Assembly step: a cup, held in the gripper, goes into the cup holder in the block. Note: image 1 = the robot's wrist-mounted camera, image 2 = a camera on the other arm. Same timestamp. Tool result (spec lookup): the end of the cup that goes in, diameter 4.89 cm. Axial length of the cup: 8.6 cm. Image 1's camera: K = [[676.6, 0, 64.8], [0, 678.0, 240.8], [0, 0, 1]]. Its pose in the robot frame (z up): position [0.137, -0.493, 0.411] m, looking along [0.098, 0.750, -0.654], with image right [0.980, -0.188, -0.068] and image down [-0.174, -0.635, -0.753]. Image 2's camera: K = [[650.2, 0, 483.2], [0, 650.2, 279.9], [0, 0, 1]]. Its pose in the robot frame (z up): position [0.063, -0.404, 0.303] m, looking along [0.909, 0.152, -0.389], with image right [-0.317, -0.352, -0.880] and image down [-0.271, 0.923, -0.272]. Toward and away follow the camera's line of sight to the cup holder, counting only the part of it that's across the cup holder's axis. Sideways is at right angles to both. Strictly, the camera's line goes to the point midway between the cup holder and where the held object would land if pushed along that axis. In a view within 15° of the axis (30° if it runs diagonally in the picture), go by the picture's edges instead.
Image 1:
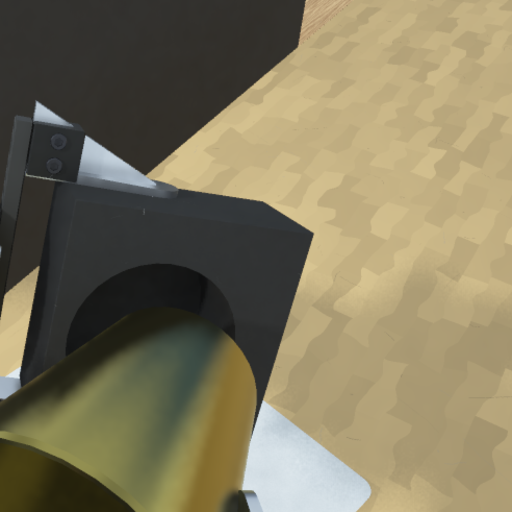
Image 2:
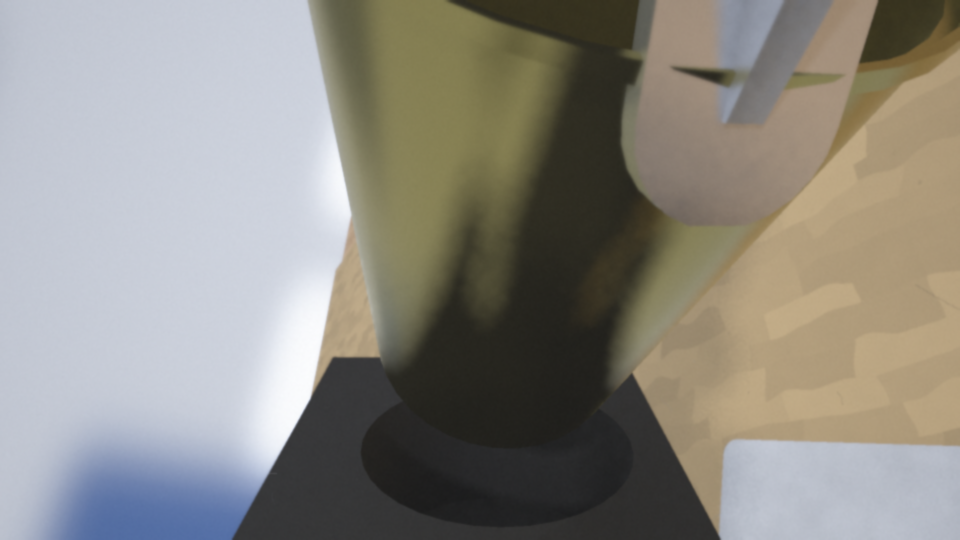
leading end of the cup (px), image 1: (173, 382)
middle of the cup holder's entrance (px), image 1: (151, 345)
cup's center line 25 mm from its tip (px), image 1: (143, 428)
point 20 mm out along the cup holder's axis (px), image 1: (169, 376)
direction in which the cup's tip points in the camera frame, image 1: [0.45, -0.31, 0.84]
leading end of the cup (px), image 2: (498, 336)
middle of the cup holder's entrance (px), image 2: (496, 440)
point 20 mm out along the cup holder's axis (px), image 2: (498, 354)
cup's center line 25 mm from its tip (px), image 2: (520, 257)
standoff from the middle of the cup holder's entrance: 24.1 mm
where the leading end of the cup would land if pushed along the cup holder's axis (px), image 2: (496, 441)
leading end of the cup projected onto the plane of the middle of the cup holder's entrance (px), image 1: (151, 345)

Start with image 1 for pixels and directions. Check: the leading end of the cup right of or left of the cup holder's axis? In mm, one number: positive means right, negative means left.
-0.1

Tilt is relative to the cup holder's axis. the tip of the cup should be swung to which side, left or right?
left

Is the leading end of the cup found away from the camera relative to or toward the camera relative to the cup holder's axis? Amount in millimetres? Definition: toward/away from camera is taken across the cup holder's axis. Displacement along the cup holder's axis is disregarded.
0.1 mm toward
